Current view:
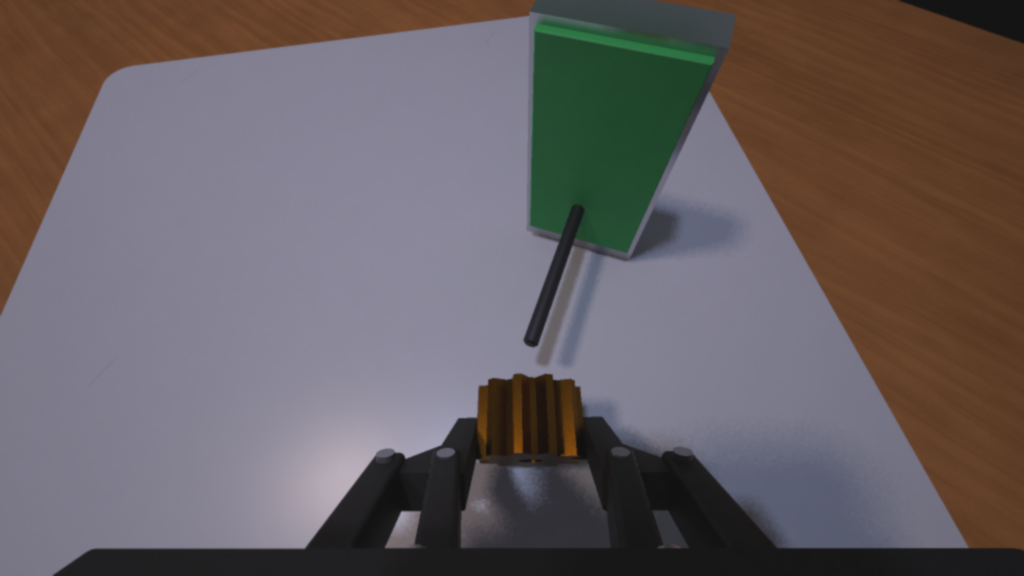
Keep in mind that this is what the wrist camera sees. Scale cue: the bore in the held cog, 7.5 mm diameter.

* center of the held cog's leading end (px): (529, 389)
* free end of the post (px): (529, 345)
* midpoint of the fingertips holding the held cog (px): (530, 431)
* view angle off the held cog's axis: 74°
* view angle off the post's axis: 73°
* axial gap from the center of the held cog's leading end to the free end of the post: 16 mm
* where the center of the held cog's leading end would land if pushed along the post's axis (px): (543, 345)
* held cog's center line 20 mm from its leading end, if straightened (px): (508, 450)
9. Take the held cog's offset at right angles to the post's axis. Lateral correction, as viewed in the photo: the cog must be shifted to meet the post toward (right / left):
Left
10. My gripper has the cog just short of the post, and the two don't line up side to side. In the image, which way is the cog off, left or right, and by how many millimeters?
Right, 5 mm
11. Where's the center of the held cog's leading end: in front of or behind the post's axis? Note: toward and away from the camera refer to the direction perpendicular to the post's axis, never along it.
in front
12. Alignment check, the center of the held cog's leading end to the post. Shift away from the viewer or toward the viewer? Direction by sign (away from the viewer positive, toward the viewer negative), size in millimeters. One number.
5
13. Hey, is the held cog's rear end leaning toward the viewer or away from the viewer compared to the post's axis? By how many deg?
toward, 6°
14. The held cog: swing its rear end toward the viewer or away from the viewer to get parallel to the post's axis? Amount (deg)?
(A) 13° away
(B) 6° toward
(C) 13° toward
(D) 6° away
D
